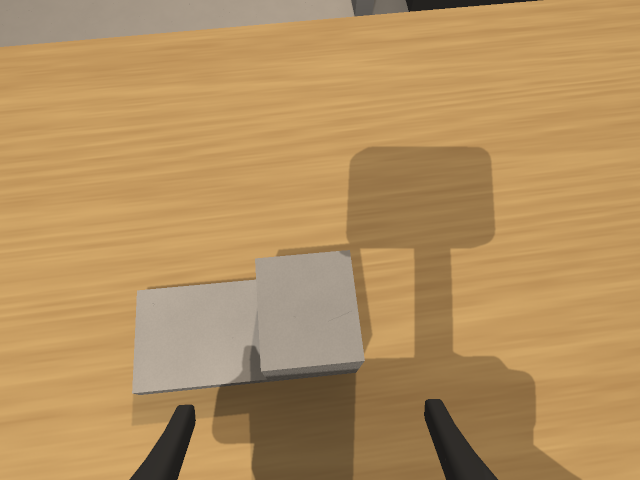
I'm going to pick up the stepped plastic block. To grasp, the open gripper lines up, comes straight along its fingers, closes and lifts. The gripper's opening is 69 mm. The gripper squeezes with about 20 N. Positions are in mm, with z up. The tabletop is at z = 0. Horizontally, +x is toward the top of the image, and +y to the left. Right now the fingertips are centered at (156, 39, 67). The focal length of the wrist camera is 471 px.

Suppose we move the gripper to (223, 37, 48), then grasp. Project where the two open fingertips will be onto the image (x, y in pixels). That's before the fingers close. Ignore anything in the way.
(228, 232) and (403, 230)

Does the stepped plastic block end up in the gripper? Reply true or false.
false
